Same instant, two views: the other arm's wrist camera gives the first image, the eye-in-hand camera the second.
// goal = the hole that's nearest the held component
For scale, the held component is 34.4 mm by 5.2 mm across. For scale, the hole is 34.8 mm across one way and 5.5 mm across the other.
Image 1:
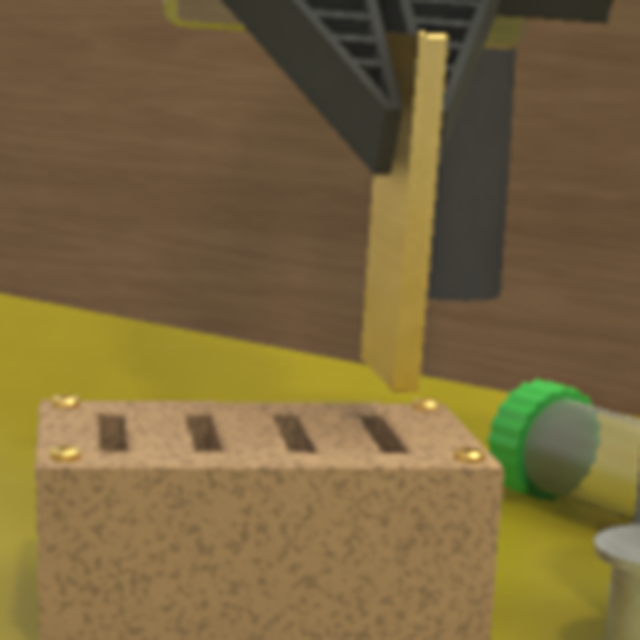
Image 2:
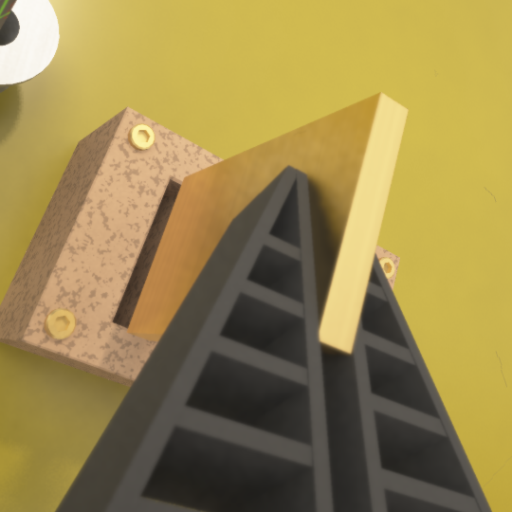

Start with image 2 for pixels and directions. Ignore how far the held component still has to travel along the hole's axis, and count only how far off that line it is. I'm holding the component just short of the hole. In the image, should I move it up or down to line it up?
up
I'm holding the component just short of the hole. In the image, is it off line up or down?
down
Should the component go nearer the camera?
No
